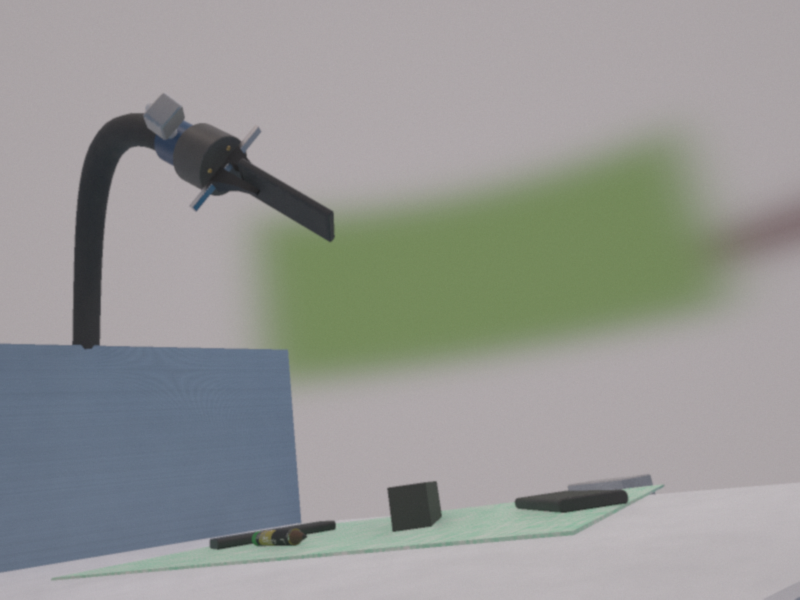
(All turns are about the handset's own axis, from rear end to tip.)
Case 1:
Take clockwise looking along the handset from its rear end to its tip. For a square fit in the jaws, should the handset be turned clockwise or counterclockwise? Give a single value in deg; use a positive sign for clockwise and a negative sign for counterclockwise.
12
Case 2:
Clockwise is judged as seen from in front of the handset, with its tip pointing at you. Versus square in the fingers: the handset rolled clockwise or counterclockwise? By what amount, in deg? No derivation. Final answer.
clockwise, 12°
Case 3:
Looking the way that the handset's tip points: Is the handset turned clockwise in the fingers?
no
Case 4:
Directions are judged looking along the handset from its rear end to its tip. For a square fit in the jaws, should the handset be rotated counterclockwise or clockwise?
clockwise
